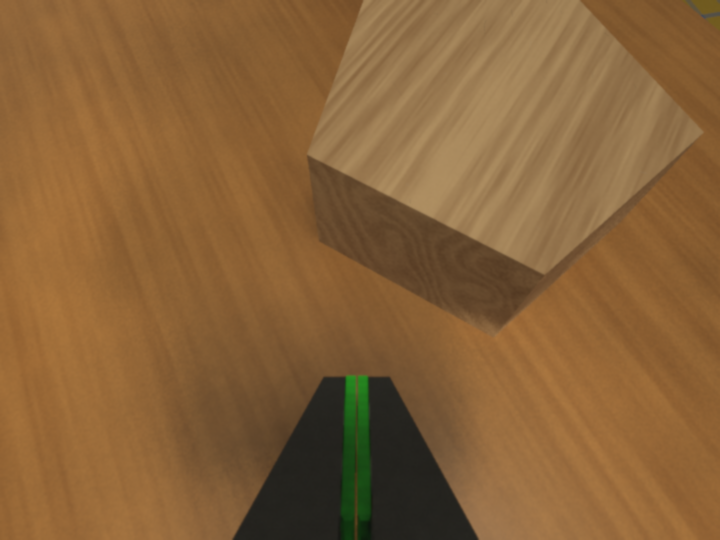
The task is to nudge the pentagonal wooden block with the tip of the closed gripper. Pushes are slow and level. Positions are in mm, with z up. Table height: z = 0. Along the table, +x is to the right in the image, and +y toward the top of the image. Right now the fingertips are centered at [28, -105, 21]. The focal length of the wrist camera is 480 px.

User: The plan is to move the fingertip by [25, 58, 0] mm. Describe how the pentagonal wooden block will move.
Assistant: It slides along with almost no turn.
